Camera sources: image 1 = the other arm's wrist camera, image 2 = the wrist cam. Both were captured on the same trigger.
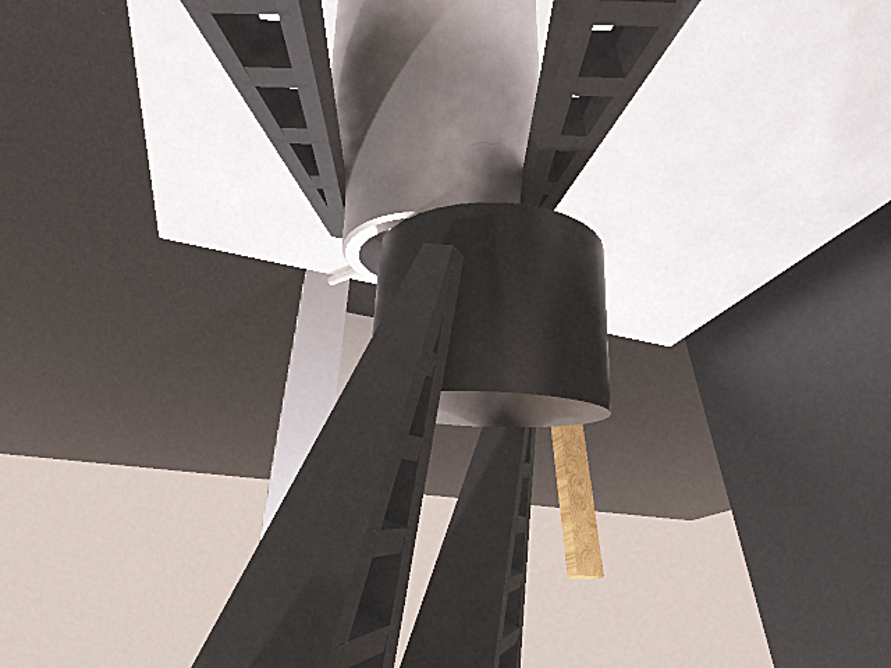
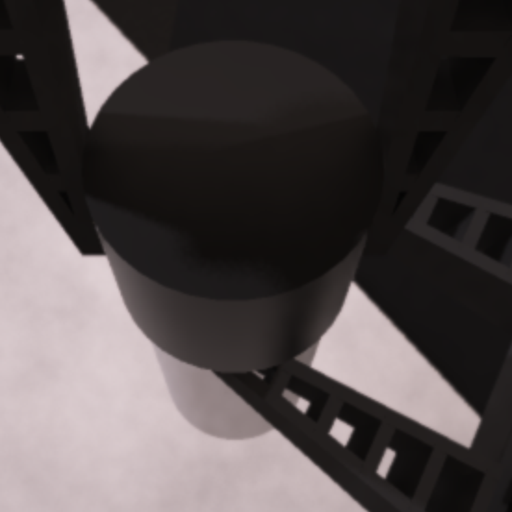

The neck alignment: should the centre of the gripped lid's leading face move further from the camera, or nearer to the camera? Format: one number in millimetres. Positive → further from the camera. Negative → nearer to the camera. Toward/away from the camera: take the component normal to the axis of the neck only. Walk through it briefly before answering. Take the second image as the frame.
The second image: leading end at (234, 262), neck at (235, 206)
The first image: leading end at (489, 258), neck at (431, 260)
Let g be the gap along the axis, d the offset away from the second image's camera, and s the offset to the right in the second image
s ≈ -0.2 mm
In the second image it looks -10.1 mm out along the axis: 0.49 g + 0.87 d = -10.1
In the first image it looks -0.7 mm out along the axis: 0.9 g + 0.19 d - 0.38 s = -0.7
Solving: g = 1.8 mm, d = -12.6 mm
Answer: 12.6
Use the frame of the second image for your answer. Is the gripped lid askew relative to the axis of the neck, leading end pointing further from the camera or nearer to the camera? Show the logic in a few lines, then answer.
If it were straight, the gripped lid would be seen about 25° from end-on
It's seen about 27° from end-on
Its rear end leans 27 - 25 = 2° further from the camera, so its leading end points nearer to the camera
Answer: nearer
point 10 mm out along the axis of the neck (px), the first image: (430, 305)
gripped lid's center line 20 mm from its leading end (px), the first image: (487, 356)
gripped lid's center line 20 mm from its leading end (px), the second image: (233, 203)
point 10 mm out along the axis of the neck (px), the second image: (235, 177)
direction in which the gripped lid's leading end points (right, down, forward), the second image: [-0.01, 0.29, 0.96]
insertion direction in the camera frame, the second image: [-0.02, 0.25, 0.97]
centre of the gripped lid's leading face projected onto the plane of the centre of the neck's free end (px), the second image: (234, 266)
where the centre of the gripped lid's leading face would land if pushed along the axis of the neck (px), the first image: (489, 249)
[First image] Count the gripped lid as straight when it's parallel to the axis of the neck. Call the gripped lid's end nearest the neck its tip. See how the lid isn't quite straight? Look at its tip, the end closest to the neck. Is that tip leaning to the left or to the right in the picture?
Right
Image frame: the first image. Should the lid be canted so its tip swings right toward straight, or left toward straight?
Left
